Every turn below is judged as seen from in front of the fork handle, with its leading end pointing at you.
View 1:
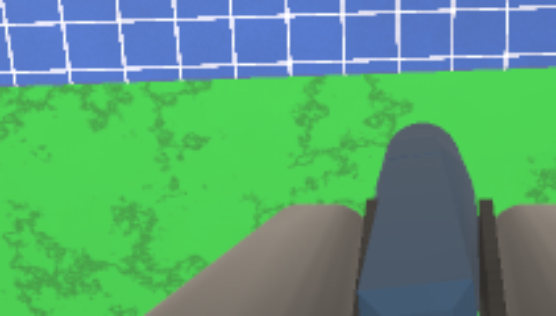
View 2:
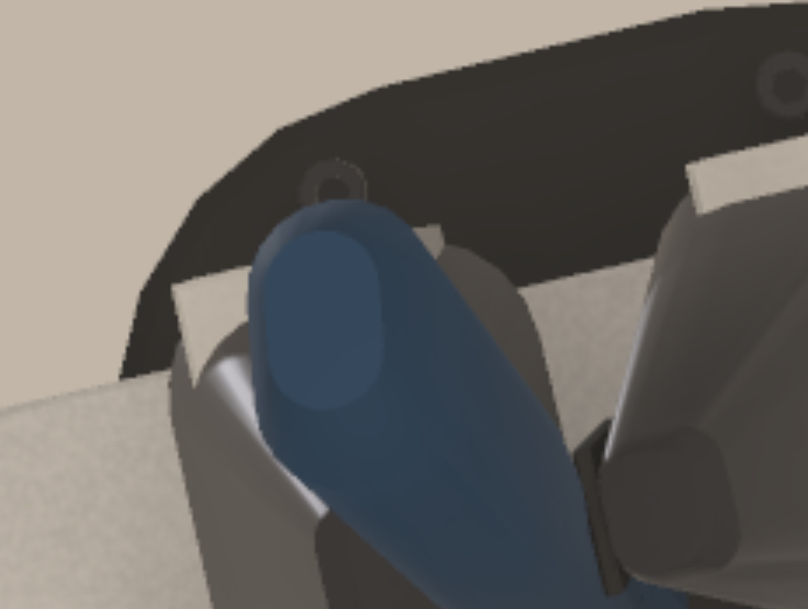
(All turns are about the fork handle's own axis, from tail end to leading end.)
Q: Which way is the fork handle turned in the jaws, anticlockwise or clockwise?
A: Clockwise

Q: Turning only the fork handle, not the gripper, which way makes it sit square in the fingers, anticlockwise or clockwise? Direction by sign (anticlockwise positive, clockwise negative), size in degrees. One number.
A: +6
